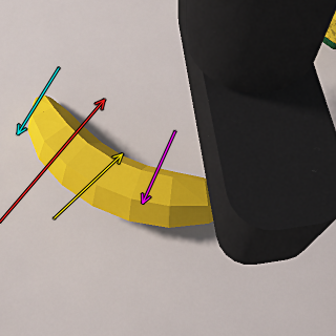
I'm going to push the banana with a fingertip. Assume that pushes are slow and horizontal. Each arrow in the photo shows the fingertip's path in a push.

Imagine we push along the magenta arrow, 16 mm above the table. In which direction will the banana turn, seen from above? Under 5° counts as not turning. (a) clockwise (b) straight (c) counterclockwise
a
